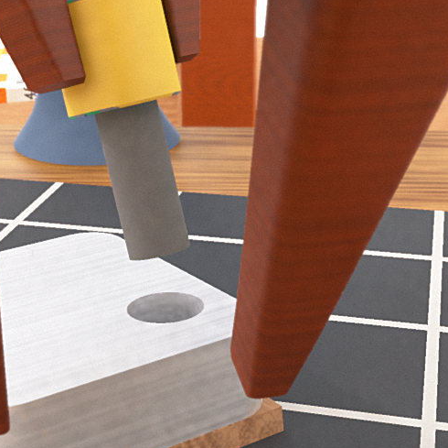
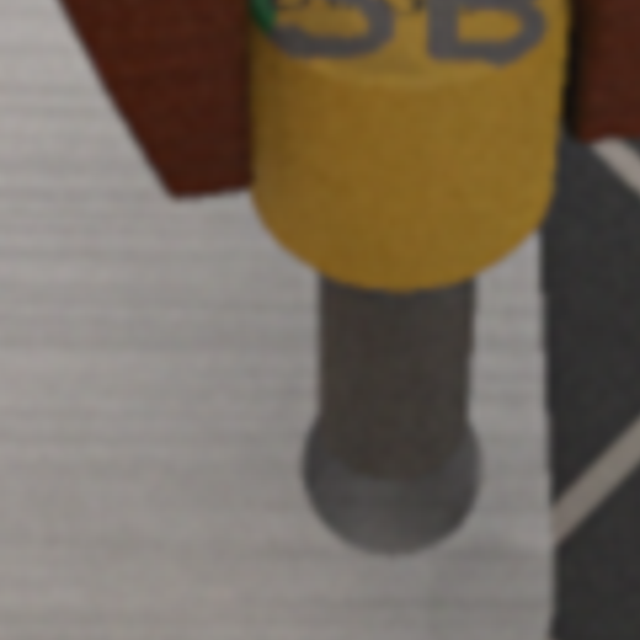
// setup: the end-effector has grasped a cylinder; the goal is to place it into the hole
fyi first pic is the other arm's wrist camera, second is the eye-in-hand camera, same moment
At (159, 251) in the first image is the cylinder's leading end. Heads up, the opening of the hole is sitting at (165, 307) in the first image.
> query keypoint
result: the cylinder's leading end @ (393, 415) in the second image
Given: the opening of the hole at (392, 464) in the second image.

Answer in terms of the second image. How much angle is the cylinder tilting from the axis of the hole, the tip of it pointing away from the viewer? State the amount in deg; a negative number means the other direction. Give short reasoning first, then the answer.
Tip at (393, 415)
30 mm back along its center line: (401, 137)
If it were straight, that would be at (426, 233)
The difference has a component of 96.4 px away from the viewer
At about 13.92 px/mm, that's 96.4 / 13.92 = 6.9 mm
Its tail end leans asin(6.9 / 30) = 13° that way, so its tip points toward the viewer
Final answer: -13
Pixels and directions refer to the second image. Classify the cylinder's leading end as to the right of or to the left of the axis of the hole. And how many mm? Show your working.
Tip at (393, 415), hole at (392, 464)
Gap along the axis ≈ 11.1 mm
Pushed straight in, it lands at (384, 469)
Its miss has a component of 7.4 px to the left
Scale that way ≈ 12.62 px/mm
Offset = 7.4 / 12.62 = 0.6 mm
Final answer: Left, 0.6 mm
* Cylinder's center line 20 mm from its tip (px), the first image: (134, 143)
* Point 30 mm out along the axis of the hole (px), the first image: (155, 148)
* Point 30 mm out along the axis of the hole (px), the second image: (423, 303)
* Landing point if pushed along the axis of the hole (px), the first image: (163, 308)
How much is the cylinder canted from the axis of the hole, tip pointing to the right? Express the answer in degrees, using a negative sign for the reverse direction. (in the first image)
+10
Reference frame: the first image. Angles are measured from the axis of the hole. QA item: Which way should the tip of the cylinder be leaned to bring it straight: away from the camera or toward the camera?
The tip should be leaned 11° away from the camera.
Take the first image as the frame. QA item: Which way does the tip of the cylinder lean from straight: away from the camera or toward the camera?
The tip leans 11° toward the camera.
